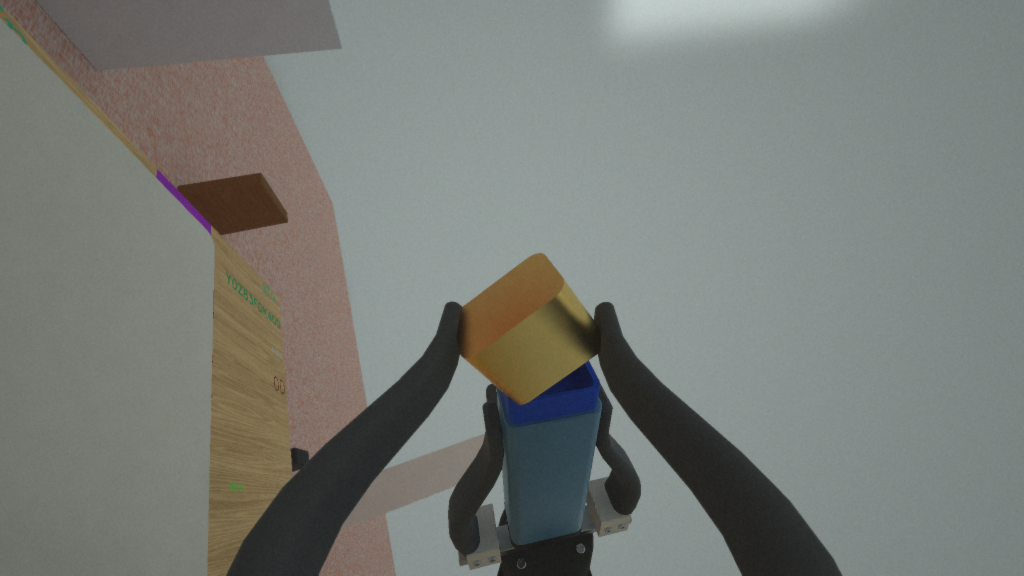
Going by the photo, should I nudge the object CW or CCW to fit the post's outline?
Nudge it 4° CW.
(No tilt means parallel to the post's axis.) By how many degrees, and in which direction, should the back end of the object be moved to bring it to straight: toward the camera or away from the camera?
10°, away from the camera
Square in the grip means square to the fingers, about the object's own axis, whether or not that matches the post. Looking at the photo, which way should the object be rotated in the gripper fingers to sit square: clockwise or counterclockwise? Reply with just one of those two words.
clockwise
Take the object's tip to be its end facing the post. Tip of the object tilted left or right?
Right
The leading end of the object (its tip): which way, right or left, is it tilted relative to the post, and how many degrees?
Right, 31°
